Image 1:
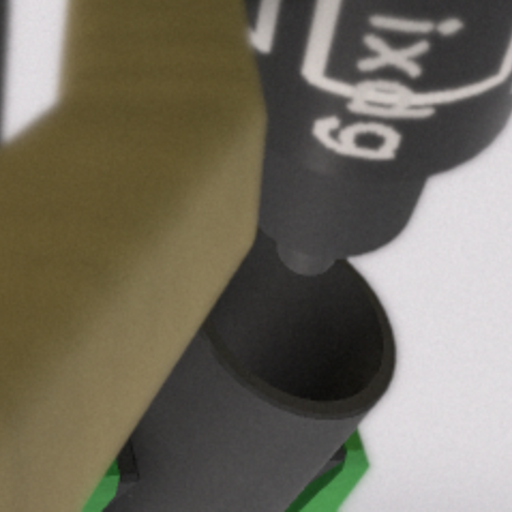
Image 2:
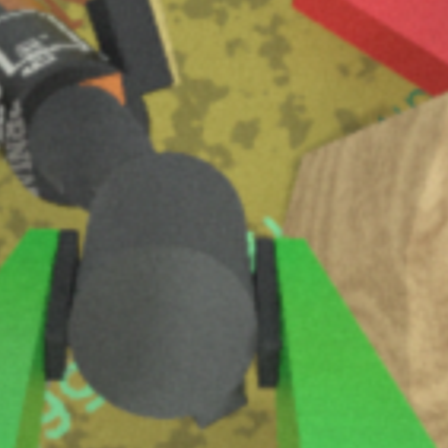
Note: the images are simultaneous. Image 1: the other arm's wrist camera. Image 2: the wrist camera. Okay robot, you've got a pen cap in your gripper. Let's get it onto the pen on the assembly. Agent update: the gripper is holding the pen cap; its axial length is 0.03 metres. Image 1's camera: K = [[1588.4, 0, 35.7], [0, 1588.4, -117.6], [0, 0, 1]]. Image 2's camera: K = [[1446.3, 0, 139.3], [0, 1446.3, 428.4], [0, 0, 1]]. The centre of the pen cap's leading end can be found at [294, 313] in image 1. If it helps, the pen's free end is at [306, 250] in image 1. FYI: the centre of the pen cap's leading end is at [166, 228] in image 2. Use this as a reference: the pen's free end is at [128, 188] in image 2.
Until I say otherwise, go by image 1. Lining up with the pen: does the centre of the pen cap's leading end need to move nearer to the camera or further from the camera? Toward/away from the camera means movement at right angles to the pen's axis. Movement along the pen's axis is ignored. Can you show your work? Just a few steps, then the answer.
Image 1: leading end at [294, 313], pen at [306, 250]
Image 2: leading end at [166, 228], pen at [128, 188]
Let g be the gap along the axis, d the offset away from image 1's camera, and s the offset to the right in image 1
s ≈ 0.3 mm
In image 1 it looks 4.9 mm out along the axis: 0.55 g - 0.83 d = 4.9
In image 2 it looks 6.0 mm out along the axis: 0.42 g + 0.9 d + 0.12 s = 6.0
Solving: g = 11.1 mm, d = 1.4 mm
Answer: nearer

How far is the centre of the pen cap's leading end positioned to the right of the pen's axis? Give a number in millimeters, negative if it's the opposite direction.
+0.3

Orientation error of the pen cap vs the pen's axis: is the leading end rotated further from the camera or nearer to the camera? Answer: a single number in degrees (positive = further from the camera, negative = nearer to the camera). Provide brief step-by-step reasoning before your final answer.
Leading end at [294, 313]
20 mm back along its center line: [193, 445]
If it were straight, that would be at [263, 432]
The difference has a component of 39.4 px nearer to the camera
At about 10.9 px/mm, that's 39.4 / 10.9 = 3.6 mm
Its rear end leans asin(3.6 / 20) = 10° that way, so its leading end points further from the camera
Answer: +10

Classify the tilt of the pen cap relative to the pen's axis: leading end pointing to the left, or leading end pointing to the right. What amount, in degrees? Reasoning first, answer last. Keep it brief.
Leading end at [294, 313]
20 mm back along its center line: [193, 445]
If it were straight, that would be at [263, 432]
The difference has a component of 63.3 px to the left
At about 11.97 px/mm, that's 63.3 / 11.97 = 5.3 mm
Its rear end leans asin(5.3 / 20) = 15° that way, so its leading end points to the right
Answer: 15° right
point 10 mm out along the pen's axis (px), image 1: [287, 321]
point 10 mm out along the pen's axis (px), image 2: [154, 216]
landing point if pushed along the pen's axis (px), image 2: [138, 197]
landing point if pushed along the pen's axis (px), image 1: [315, 234]
